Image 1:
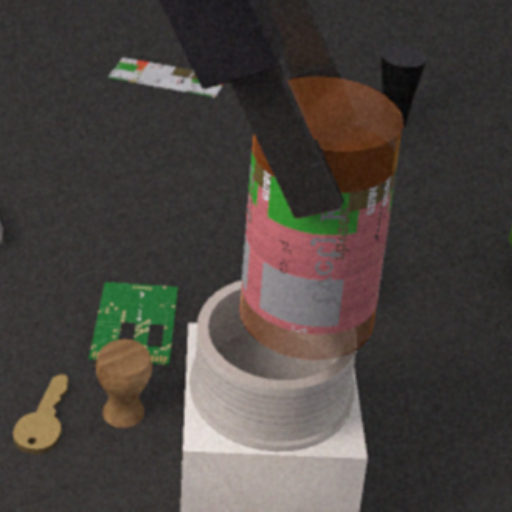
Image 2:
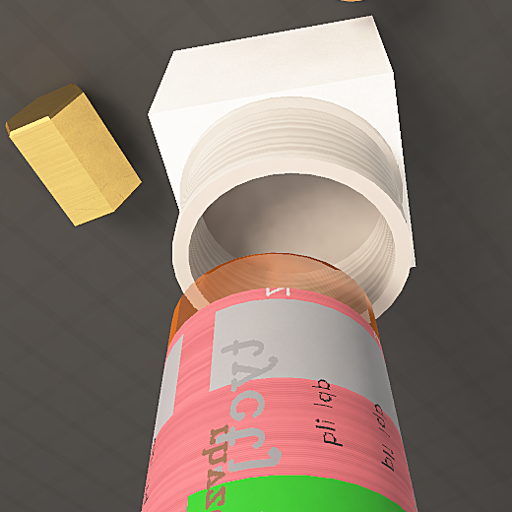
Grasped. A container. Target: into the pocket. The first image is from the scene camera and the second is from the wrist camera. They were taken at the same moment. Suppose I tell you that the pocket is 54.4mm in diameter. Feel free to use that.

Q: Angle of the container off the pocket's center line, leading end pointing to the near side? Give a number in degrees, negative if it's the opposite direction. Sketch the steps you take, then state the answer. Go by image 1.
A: If it were straight, the container would be seen about 49° from end-on
It's seen about 51° from end-on
Its back end leans 51 - 49 = 2° to the far side, so its leading end points to the near side
So: 2

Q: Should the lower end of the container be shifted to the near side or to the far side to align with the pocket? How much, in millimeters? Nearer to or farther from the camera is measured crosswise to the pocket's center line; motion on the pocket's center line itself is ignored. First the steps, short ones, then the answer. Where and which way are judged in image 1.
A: Image 1: leading end at (306, 317), pocket at (276, 329)
Image 2: leading end at (273, 326), pocket at (291, 260)
Let g be the gap along the axis, d the offset away from image 1's camera, and s the offset to the right in image 1
s ≈ 10.8 mm
In image 1 it looks 5.6 mm out along the axis: 0.74 g + 0.67 d - 0.01 s = 5.6
In image 2 it looks -4.8 mm across the axis (right is positive): 1.0 d + 0.05 s = -4.8
Solving: g = 12.5 mm, d = -5.3 mm
So: 5.3 mm to the far side

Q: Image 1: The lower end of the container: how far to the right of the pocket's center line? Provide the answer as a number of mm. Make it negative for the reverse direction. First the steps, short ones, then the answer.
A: Leading end at (306, 317), pocket at (276, 329)
Gap along the axis ≈ 12.5 mm
Pushed straight in, it lands at (303, 342)
Its miss has a component of 27.7 px right
Scale that way ≈ 2.57 px/mm
Offset = 27.7 / 2.57 = 10.8 mm
So: 10.8
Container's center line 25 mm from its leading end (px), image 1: (312, 264)
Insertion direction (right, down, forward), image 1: [-0.04, 0.89, 0.46]
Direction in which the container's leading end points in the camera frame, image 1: [-0.05, 0.91, 0.42]
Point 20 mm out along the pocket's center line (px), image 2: (292, 316)
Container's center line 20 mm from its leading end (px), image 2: (275, 392)
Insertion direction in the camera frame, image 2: [0.01, -0.48, 0.88]
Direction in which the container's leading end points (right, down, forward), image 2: [-0.03, -0.48, 0.88]
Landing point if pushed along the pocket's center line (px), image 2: (274, 292)

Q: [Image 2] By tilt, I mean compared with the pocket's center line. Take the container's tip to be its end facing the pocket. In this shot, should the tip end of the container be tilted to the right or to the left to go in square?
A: It should be tilted to the right.

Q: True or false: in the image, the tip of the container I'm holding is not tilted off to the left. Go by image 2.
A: False
